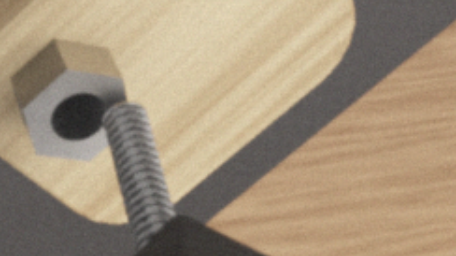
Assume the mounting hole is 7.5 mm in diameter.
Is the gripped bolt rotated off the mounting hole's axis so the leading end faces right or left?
right

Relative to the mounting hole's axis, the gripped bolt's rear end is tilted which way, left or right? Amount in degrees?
left, 8 deg

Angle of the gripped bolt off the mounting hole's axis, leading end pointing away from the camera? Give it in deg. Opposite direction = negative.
-8

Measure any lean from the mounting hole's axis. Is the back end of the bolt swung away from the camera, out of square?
Yes
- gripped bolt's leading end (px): (124, 116)
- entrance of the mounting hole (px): (79, 117)
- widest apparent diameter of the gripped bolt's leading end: 45 px
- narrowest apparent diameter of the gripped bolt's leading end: 30 px
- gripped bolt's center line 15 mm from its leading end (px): (148, 208)
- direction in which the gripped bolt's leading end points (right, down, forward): [-0.23, -0.85, 0.48]
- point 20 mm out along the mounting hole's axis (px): (124, 218)
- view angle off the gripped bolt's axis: 49 deg
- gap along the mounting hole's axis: 2 mm
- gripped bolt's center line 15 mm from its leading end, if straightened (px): (161, 190)
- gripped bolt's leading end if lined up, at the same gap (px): (83, 127)
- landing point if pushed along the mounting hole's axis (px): (119, 106)
